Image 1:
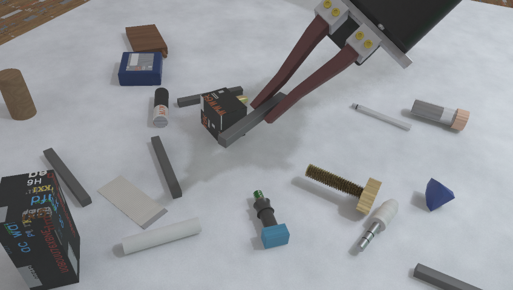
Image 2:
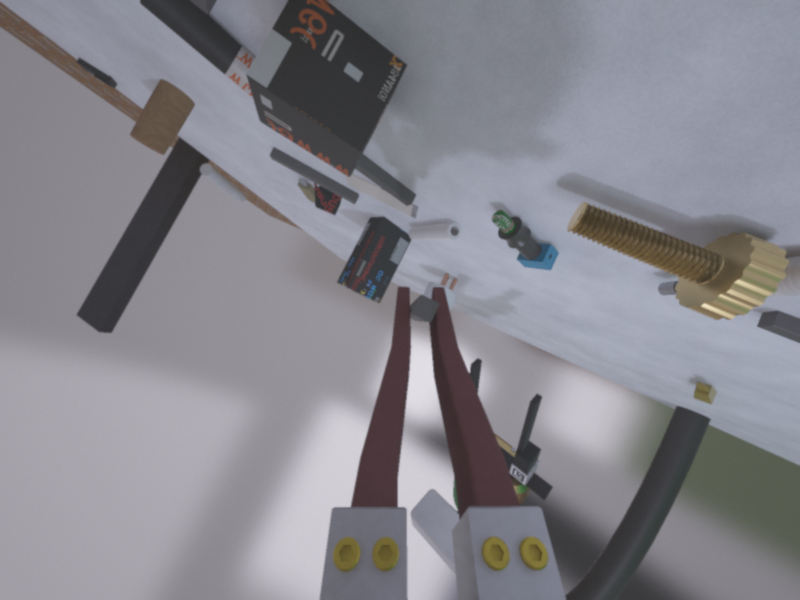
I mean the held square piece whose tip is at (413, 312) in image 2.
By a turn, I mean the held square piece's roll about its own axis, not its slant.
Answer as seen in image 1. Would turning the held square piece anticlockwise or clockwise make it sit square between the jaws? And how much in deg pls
Clockwise, 25.6°
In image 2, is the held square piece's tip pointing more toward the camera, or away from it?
Away
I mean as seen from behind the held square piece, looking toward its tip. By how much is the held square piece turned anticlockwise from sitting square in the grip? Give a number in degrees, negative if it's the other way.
-25.6
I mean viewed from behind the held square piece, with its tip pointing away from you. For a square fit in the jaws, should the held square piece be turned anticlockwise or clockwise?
Anticlockwise
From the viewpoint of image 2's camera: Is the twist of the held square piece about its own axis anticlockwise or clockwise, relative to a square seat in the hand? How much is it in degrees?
Clockwise, 25.6°
